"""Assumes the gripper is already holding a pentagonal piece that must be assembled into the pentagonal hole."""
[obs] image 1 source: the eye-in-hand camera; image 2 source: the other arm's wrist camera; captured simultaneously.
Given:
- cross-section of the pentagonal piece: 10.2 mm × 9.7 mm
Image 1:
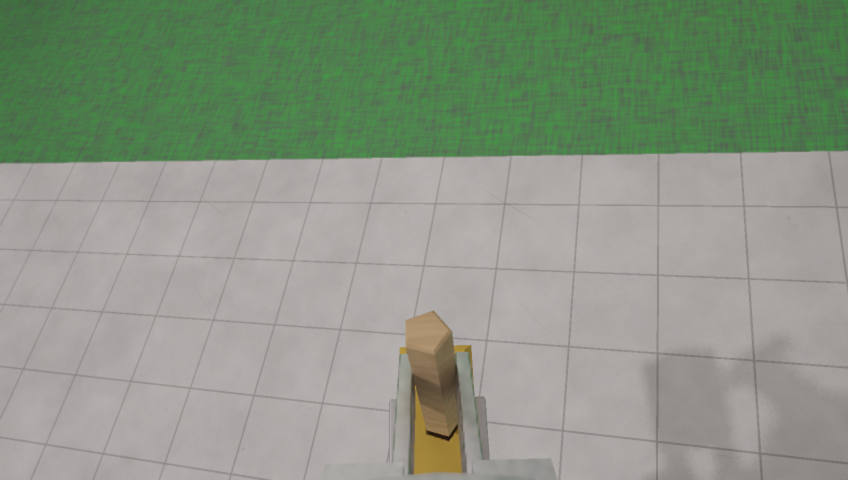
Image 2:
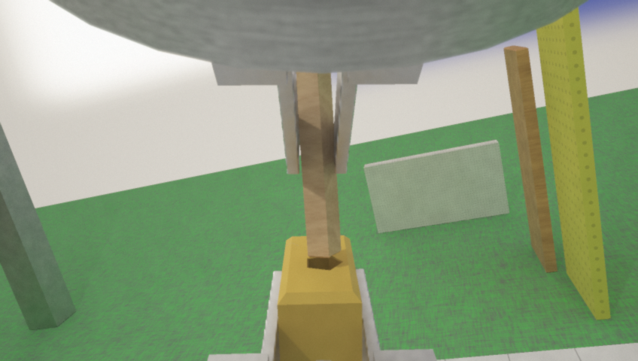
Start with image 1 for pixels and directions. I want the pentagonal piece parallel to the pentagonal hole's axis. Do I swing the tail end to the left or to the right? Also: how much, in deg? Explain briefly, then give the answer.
Tip at [442, 418]
50 mm back along its center line: [427, 340]
If it were straight, that would be at [437, 358]
The difference has a component of 9.8 px to the left
At about 4.76 px/mm, that's 9.8 / 4.76 = 2.1 mm
Its tail end leans asin(2.1 / 50) = 2° that way, so its tip points to the right
Answer: 2° right

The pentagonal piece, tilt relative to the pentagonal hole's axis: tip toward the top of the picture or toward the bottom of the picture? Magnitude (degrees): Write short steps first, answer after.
Tip at [442, 418]
50 mm back along its center line: [427, 340]
If it were straight, that would be at [437, 358]
The difference has a component of 18.4 px toward the top of the picture
At about 4.53 px/mm, that's 18.4 / 4.53 = 4.1 mm
Its tail end leans asin(4.1 / 50) = 5° that way, so its tip points toward the bottom of the picture
Answer: 5° down
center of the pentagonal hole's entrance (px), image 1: [442, 421]
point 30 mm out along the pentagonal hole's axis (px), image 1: [440, 390]
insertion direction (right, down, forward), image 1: [0.05, 0.49, 0.87]
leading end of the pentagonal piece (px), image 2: [323, 253]
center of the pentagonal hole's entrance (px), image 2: [323, 262]
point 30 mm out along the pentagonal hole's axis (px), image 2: [320, 162]
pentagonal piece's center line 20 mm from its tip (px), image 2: [318, 186]
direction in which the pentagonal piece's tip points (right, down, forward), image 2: [0.07, 0.98, 0.18]
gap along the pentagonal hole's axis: 2.8 mm
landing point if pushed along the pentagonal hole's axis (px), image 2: [323, 262]
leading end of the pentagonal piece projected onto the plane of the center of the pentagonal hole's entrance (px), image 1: [442, 421]
